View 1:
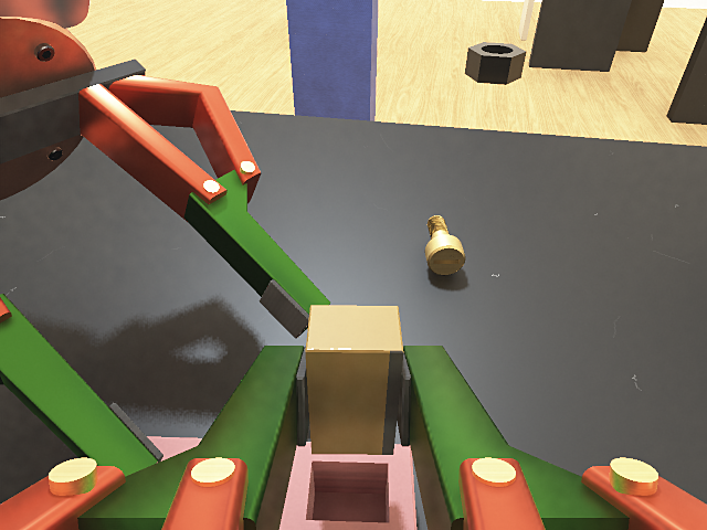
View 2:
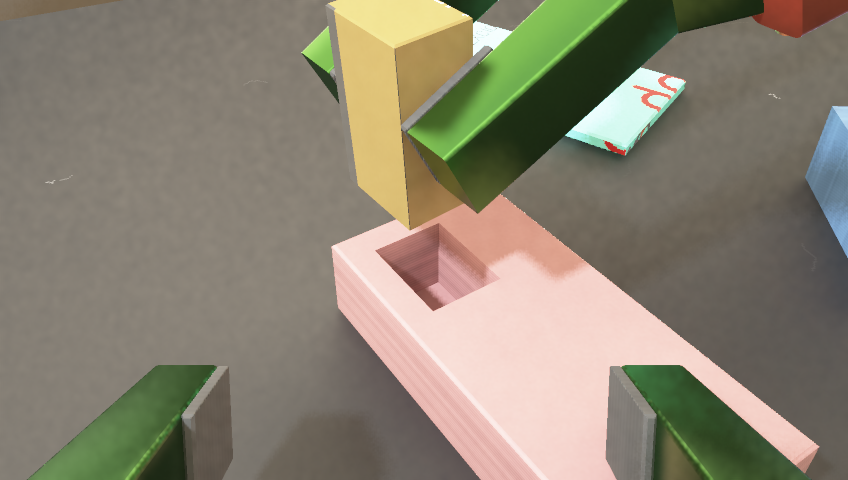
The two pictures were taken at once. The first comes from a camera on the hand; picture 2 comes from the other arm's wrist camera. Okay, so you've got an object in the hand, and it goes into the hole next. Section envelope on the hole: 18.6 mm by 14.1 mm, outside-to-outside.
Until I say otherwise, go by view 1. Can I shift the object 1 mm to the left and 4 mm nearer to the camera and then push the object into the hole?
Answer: Not yet. Tilt the object's back end 3° nearer to the camera, pivoting on its tip. Then make that move, and slide it straight in.

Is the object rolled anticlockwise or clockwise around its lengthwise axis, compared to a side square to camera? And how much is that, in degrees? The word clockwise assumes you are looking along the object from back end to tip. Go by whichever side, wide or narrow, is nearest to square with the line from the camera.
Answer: Anticlockwise, 1°
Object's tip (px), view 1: (352, 429)
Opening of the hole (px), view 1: (348, 490)
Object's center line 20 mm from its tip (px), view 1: (353, 365)
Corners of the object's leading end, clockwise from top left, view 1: (315, 406), (389, 406), (393, 455), (311, 455)
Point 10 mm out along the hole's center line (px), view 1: (348, 467)
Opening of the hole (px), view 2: (436, 264)
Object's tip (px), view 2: (411, 189)
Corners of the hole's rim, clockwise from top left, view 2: (374, 250), (438, 222), (500, 278), (433, 311)
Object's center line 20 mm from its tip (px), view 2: (402, 78)
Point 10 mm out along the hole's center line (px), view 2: (436, 219)
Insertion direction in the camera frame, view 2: [0.01, 0.77, 0.64]
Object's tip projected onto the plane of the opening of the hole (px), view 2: (412, 271)
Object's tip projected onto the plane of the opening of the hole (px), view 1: (352, 472)
